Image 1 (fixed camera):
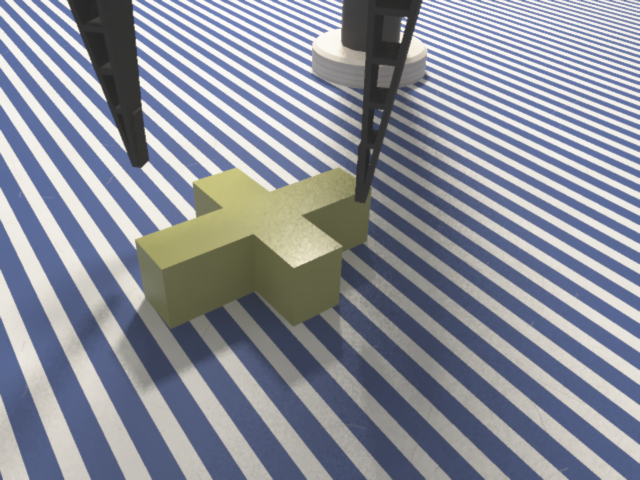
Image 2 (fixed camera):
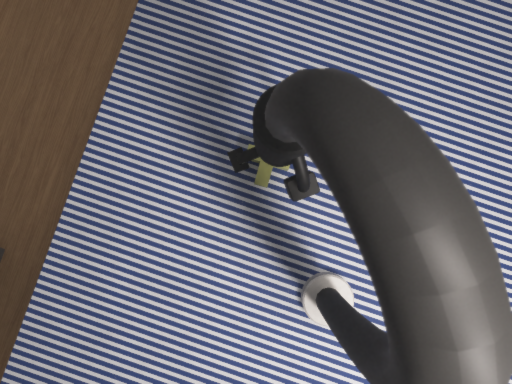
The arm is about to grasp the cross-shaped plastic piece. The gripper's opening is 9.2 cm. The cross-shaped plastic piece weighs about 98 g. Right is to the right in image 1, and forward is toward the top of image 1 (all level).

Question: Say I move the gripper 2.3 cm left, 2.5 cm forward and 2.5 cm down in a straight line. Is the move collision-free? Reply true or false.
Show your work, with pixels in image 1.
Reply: Path of the gripper's tip: (247, 180) to (206, 198)
Height above the table: 4.1 cm to 1.7 cm
After 2.1 cm, a finger hits the cross-shaped plastic piece at (329, 204).
Answer: false
